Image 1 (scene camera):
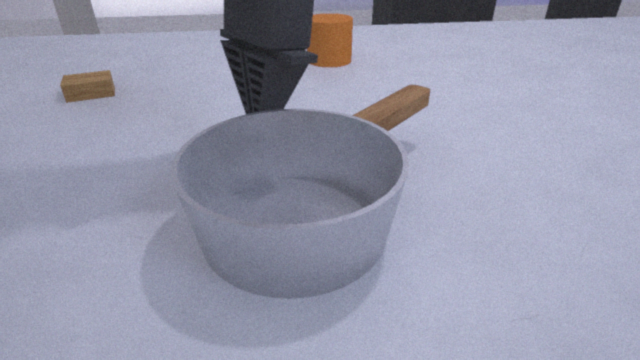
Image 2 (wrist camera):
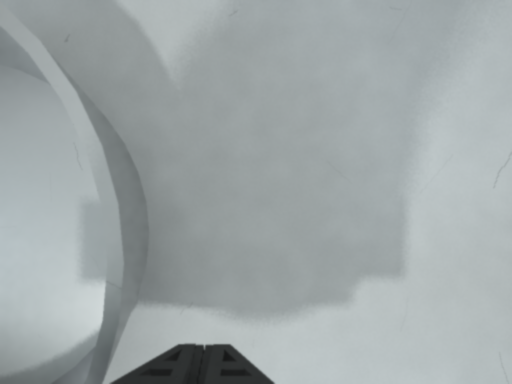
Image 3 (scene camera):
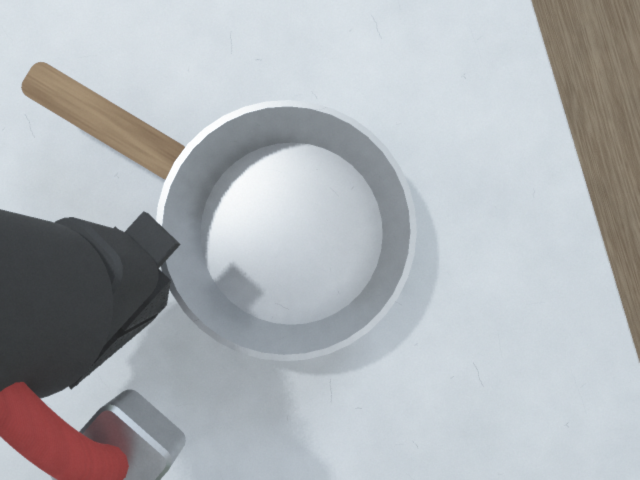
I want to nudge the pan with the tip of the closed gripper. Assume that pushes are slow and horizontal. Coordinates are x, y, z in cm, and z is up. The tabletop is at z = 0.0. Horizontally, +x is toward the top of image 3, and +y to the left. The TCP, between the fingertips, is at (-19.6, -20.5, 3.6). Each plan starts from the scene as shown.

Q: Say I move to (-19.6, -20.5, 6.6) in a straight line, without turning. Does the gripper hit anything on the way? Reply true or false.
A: false

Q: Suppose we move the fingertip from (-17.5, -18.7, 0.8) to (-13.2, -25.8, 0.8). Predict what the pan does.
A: It slides, and turns clockwise by about 35° (seen from above).

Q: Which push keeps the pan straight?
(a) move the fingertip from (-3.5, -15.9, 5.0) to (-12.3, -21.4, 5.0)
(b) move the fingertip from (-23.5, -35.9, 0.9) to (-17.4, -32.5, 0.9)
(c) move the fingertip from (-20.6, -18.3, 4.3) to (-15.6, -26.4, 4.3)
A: (c)
